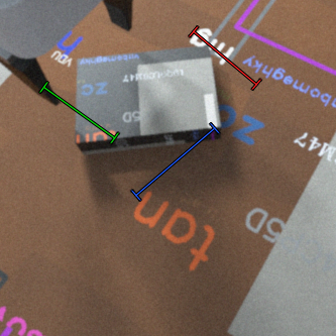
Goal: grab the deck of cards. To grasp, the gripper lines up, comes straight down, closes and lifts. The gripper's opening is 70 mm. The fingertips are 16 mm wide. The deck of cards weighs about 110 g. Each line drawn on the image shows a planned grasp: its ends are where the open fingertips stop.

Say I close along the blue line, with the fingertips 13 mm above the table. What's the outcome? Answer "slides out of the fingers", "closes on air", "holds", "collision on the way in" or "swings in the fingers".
collision on the way in
